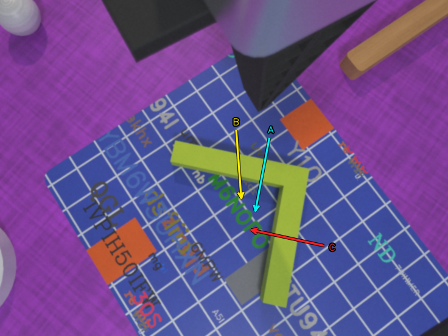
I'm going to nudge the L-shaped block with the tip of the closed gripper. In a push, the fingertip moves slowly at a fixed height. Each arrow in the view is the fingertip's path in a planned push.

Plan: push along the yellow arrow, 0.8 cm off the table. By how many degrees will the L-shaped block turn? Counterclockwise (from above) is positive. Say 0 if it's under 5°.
15
